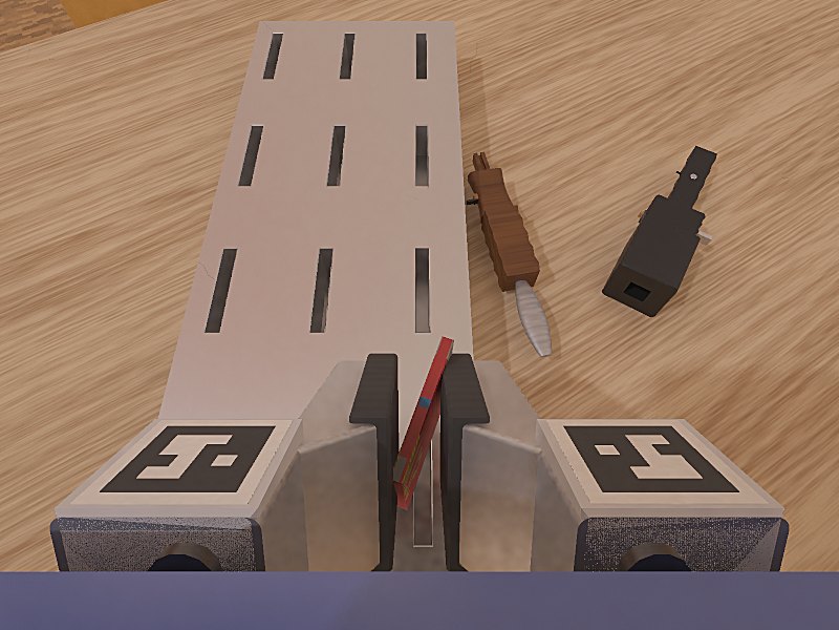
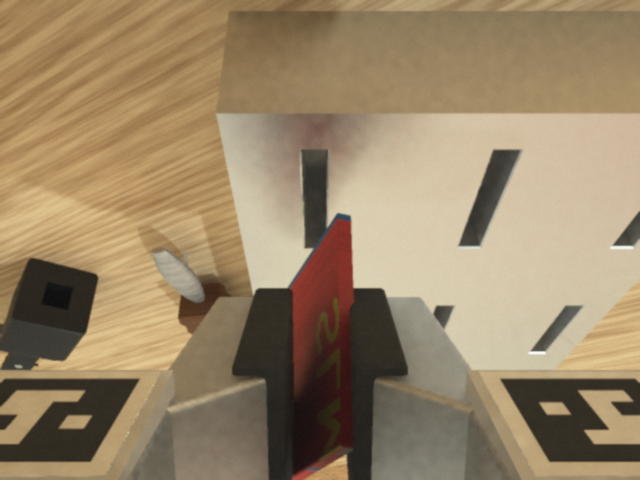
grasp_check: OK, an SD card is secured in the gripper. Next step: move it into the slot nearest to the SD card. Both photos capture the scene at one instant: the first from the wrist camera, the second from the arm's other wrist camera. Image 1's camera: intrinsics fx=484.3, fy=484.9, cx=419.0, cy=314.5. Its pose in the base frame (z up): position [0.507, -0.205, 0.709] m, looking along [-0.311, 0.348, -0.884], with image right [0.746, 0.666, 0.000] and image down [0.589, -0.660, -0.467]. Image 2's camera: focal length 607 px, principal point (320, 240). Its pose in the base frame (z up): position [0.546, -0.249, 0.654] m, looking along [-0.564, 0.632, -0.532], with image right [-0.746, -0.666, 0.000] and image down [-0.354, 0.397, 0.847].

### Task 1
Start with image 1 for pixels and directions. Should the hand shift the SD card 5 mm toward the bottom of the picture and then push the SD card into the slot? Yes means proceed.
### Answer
No. Twist the SD card 20° anticlockwise, as seen from its back end. Then make that move, and push it straight in.
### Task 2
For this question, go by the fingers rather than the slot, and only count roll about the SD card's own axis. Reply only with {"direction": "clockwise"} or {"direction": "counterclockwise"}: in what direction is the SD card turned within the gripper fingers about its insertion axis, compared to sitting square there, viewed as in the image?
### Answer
{"direction": "clockwise"}
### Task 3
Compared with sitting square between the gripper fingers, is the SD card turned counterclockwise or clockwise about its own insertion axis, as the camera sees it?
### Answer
Clockwise
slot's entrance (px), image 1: (422, 480)
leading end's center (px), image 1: (422, 451)
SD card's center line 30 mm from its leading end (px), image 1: (423, 408)
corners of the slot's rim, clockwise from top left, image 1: (414, 421), (430, 421), (432, 545), (414, 545)
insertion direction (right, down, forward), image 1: [0.00, 0.47, 0.88]
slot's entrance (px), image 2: (315, 204)
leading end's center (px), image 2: (315, 254)
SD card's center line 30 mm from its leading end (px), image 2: (315, 452)
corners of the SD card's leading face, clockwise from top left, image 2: (337, 211), (351, 214), (298, 288), (287, 287)
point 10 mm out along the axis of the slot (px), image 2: (314, 260)
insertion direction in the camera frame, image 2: [0.00, -0.85, 0.53]
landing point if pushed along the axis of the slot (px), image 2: (316, 222)
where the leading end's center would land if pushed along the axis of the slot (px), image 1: (422, 456)
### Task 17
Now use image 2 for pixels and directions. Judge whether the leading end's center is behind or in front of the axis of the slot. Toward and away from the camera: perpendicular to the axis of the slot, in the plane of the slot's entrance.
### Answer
behind
